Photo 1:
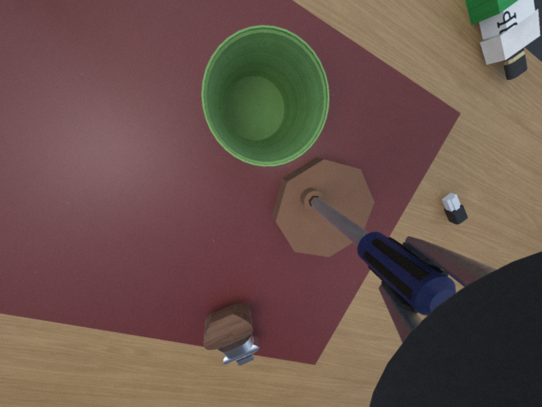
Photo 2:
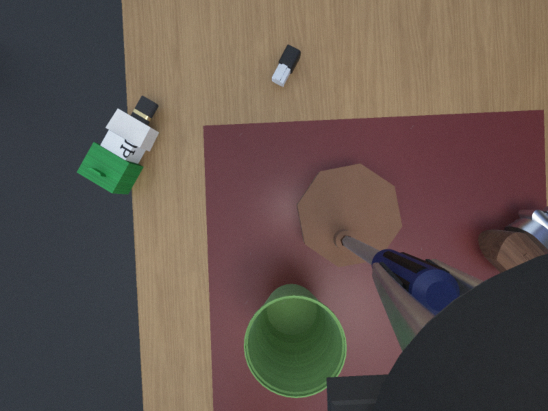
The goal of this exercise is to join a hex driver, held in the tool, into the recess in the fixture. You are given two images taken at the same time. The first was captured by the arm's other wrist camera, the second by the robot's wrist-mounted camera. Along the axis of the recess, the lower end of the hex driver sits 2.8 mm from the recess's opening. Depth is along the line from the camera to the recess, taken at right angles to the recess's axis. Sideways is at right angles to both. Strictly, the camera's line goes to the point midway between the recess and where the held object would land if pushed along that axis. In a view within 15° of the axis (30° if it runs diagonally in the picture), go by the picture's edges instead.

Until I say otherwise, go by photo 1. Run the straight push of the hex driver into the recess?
Yes. It's lined up and straight, so push it straight in.
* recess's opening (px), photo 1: (314, 201)
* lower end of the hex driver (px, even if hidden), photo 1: (315, 202)
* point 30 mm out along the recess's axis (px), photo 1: (329, 213)
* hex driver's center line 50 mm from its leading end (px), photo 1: (346, 226)
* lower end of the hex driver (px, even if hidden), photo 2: (347, 241)
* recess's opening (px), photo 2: (346, 241)
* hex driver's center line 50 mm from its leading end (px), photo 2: (369, 254)
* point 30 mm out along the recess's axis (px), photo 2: (357, 247)
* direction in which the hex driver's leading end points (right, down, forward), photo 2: [0.04, -0.01, 1.00]
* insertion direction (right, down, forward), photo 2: [0.04, -0.01, 1.00]
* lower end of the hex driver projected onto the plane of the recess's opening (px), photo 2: (346, 240)
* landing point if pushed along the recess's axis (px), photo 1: (314, 201)
